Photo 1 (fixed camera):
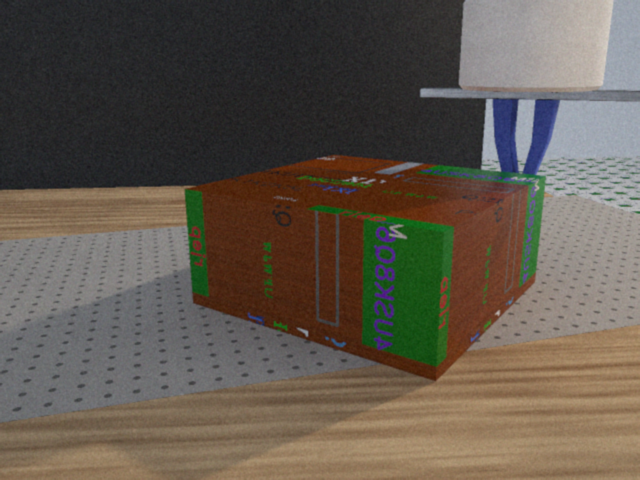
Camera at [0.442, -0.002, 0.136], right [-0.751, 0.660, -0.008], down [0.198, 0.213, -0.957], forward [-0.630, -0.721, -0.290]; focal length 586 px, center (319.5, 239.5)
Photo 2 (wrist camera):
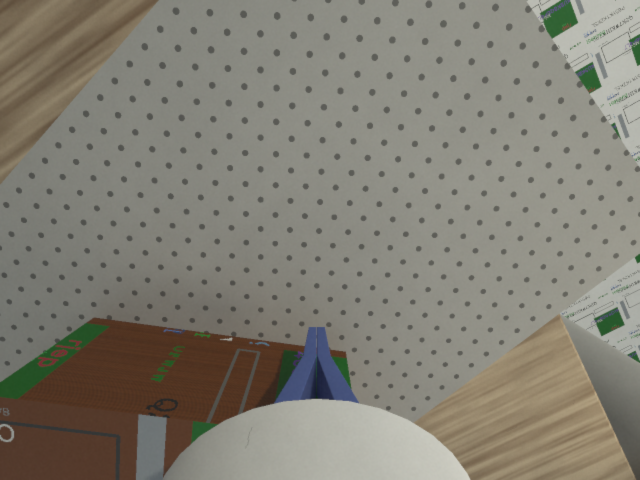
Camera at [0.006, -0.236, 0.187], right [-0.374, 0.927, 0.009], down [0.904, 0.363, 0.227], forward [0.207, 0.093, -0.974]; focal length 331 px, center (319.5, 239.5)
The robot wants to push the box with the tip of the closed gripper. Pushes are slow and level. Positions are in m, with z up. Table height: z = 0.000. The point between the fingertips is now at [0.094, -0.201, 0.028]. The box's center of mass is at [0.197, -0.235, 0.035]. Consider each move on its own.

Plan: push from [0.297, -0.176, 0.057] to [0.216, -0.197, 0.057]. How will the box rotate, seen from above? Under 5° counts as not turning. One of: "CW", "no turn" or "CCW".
CCW

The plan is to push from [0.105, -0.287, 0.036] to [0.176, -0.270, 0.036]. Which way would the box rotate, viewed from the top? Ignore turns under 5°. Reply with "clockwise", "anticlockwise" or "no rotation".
anticlockwise

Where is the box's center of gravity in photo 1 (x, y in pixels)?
[371, 238]

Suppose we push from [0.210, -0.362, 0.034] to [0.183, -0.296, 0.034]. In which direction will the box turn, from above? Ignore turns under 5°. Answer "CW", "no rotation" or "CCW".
CW

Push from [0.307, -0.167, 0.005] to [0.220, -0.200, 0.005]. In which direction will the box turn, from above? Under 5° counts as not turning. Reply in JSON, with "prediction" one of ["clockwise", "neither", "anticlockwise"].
{"prediction": "anticlockwise"}

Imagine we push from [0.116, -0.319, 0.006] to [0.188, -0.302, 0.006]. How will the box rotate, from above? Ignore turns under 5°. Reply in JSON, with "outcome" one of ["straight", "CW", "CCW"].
{"outcome": "CCW"}

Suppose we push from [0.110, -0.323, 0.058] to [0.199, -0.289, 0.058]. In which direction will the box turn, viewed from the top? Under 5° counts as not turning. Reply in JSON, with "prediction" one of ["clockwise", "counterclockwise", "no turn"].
{"prediction": "counterclockwise"}
